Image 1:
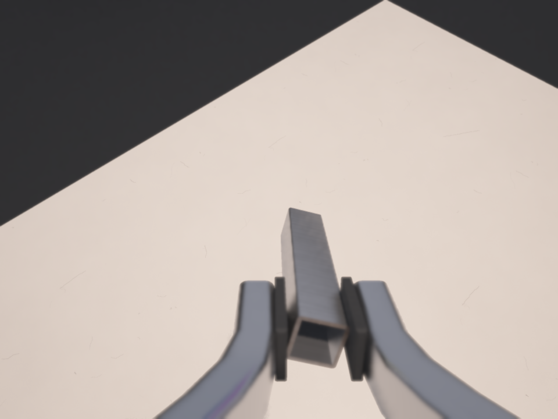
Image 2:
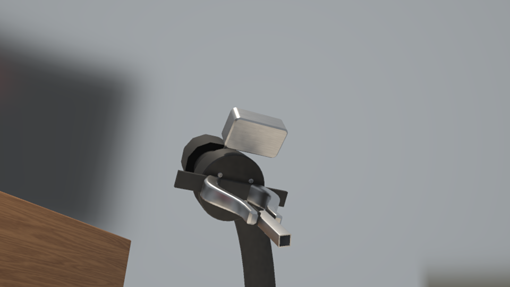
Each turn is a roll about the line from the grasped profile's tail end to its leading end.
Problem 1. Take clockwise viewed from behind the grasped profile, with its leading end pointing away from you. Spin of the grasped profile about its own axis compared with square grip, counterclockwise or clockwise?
clockwise

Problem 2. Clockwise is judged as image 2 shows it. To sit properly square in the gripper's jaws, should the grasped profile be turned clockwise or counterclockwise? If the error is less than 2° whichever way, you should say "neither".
clockwise

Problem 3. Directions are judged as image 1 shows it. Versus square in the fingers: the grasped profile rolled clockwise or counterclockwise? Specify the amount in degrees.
clockwise, 14°
